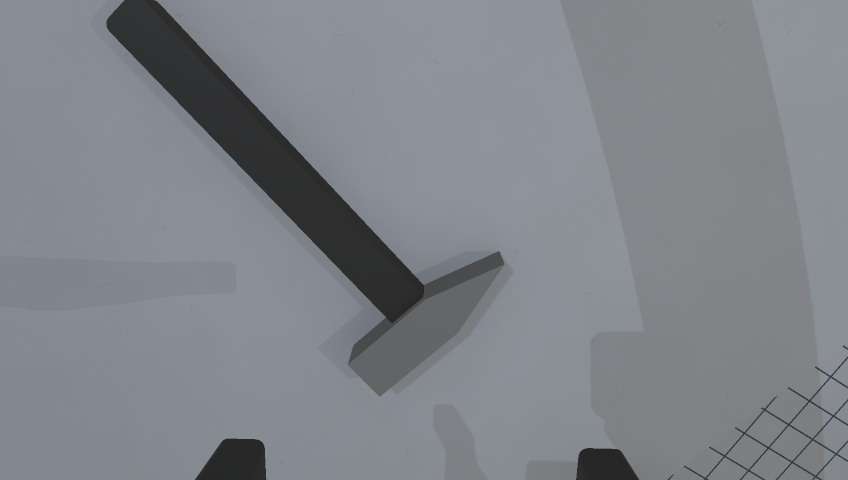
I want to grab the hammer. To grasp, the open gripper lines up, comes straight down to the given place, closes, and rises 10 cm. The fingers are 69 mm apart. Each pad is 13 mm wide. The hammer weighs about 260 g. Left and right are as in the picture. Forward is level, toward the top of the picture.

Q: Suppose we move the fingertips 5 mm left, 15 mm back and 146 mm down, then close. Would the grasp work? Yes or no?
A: Yes
